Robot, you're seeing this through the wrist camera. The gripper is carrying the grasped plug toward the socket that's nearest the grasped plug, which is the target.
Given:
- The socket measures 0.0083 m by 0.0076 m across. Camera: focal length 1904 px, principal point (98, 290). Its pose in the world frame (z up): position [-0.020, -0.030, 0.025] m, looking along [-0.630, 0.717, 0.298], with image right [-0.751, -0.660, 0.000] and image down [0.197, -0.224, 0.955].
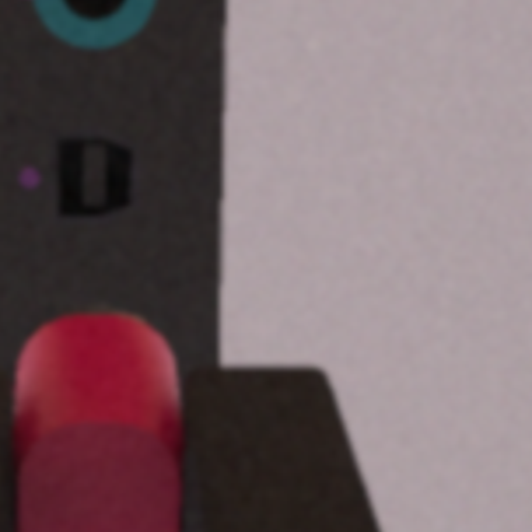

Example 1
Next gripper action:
It's lined up and straight, so guide it straight in.
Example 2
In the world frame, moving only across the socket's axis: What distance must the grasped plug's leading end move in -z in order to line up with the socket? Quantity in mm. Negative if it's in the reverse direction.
0.0
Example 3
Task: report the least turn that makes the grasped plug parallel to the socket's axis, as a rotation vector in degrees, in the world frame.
[0, 0, 0]
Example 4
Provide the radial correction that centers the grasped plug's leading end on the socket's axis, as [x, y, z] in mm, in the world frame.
[0.0, 0.0, 0.0]
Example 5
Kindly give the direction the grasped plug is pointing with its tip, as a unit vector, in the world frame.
[-0.65, 0.76, 0.00]
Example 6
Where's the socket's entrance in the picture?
(94, 177)
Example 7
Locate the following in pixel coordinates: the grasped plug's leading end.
(95, 354)
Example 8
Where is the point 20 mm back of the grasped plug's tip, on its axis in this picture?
(97, 457)
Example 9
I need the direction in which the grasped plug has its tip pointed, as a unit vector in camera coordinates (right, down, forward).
[-0.01, -0.30, 0.95]
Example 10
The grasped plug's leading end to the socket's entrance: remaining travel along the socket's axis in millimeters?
Can't tell exactly when looking along the axis: probably 41 to 62 mm. A look from the side would settle it.
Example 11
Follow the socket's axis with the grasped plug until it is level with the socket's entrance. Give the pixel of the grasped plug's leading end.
(94, 177)
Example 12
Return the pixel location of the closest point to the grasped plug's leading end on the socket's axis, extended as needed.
(95, 354)
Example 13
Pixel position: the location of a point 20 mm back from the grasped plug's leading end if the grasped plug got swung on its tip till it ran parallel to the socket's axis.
(95, 457)
